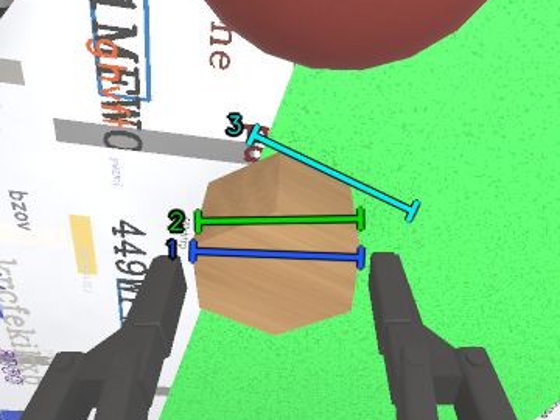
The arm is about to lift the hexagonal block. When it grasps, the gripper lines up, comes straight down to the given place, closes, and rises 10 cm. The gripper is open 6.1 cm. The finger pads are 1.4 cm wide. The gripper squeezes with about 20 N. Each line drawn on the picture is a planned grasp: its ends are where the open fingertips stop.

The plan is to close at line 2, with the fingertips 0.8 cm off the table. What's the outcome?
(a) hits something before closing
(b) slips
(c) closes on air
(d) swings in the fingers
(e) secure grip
e
